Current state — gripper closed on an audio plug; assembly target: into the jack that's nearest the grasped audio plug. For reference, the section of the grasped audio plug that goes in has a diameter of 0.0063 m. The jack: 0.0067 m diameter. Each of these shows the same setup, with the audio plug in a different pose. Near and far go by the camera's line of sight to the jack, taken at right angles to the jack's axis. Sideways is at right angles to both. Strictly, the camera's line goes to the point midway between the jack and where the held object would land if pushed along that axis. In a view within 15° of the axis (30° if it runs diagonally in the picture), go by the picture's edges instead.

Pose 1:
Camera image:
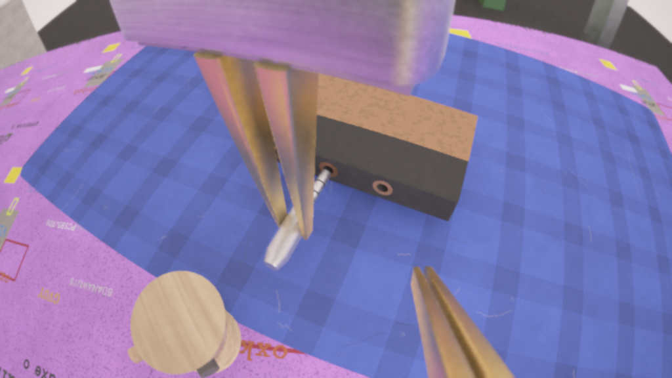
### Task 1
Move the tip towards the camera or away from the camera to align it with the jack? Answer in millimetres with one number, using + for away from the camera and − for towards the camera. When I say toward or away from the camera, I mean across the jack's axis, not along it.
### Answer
0
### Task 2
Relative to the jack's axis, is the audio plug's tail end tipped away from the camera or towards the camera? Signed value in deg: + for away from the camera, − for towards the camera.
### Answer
0
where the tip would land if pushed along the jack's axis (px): (328, 169)
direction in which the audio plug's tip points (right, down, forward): [0.41, -0.74, 0.54]

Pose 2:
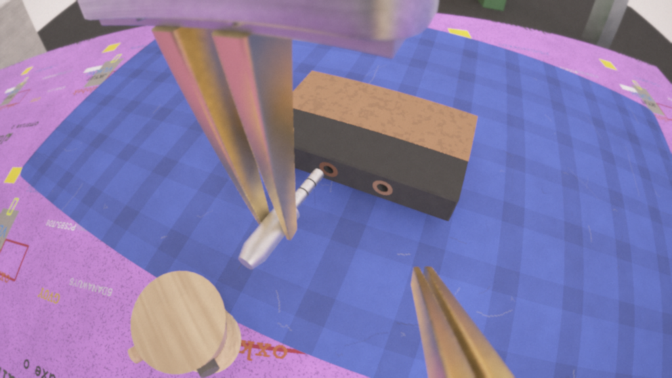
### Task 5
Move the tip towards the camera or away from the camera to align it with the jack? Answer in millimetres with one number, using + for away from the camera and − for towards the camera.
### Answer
10
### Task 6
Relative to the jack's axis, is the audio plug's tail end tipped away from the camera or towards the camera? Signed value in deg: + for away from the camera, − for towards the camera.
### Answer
-3
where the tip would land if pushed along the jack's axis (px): (328, 157)
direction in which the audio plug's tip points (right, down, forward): [0.48, -0.65, 0.59]

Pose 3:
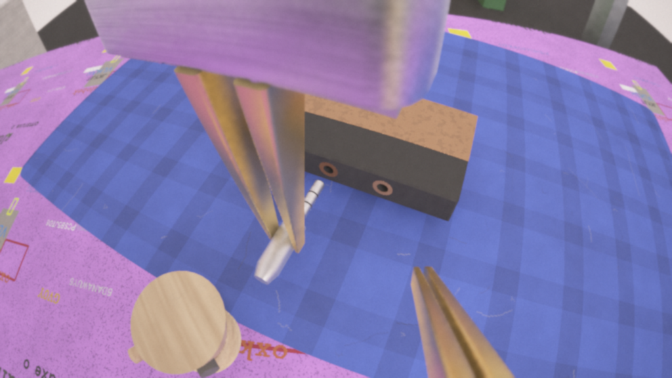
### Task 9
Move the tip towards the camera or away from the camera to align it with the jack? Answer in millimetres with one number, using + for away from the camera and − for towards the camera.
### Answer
0
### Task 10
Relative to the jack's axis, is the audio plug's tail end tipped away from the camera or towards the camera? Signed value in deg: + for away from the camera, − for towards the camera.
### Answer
0
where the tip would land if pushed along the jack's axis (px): (328, 169)
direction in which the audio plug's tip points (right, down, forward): [0.42, -0.73, 0.53]

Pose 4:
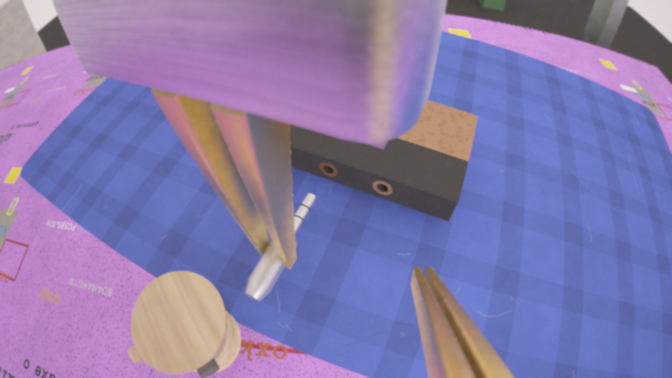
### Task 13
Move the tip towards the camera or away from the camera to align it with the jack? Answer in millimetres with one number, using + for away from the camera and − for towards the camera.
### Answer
0
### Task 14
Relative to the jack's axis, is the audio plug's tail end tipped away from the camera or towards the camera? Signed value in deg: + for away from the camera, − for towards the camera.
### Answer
0
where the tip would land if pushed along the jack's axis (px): (328, 169)
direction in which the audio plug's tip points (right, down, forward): [0.41, -0.74, 0.54]

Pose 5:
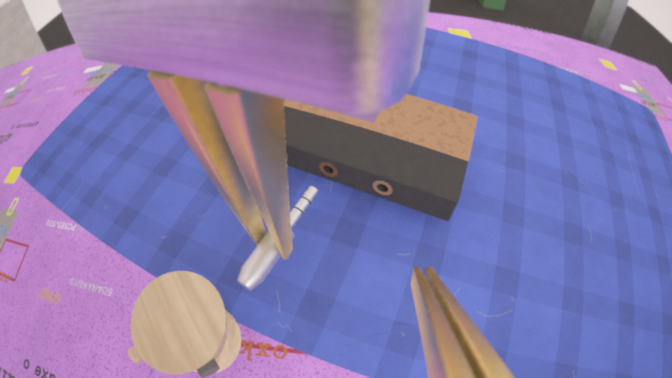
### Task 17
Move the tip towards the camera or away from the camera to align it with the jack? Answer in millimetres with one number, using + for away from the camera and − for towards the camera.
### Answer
3
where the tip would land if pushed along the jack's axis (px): (328, 166)
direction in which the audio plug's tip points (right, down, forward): [0.49, -0.70, 0.51]

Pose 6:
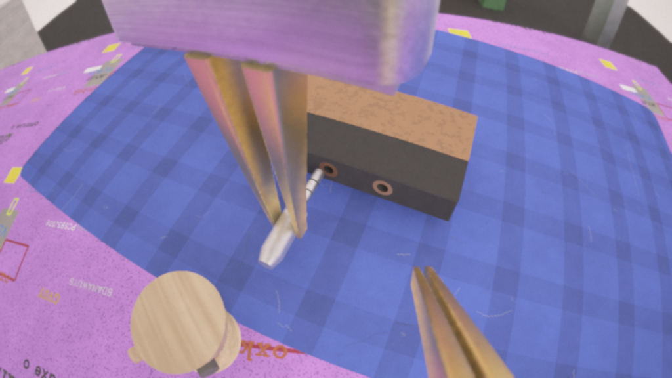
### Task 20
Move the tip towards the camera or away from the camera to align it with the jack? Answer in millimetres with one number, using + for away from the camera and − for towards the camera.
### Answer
-2
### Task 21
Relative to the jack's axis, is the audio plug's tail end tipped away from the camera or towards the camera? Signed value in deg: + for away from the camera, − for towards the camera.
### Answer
-1
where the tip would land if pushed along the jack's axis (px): (322, 167)
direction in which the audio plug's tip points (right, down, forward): [0.39, -0.74, 0.55]

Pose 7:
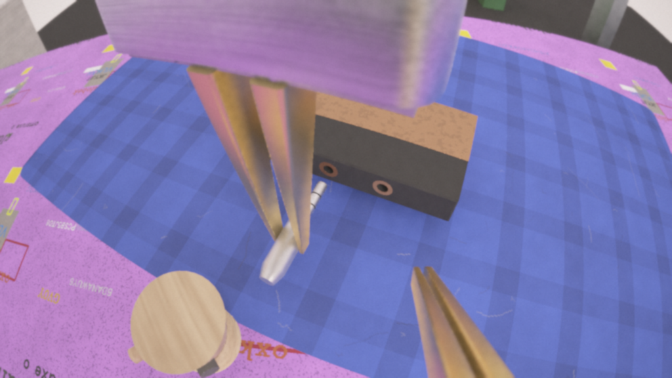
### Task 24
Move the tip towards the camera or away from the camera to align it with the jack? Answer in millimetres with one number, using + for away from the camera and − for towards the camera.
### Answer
-1
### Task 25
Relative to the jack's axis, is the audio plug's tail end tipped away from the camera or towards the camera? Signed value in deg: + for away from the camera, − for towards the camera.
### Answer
-1
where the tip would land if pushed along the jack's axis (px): (330, 171)
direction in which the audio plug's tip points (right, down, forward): [0.40, -0.73, 0.55]

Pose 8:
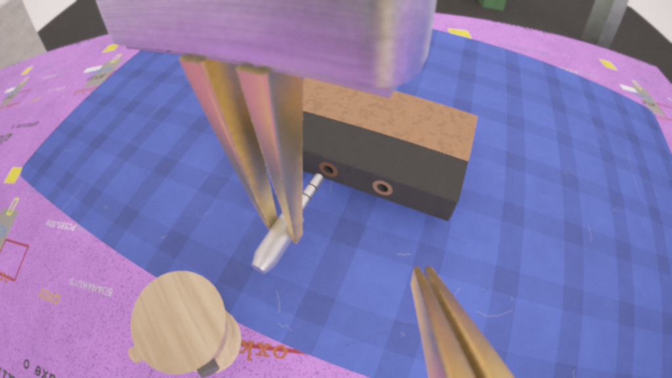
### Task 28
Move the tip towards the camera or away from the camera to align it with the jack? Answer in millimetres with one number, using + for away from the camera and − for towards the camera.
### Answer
-1
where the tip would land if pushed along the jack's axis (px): (324, 168)
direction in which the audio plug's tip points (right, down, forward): [0.45, -0.72, 0.53]
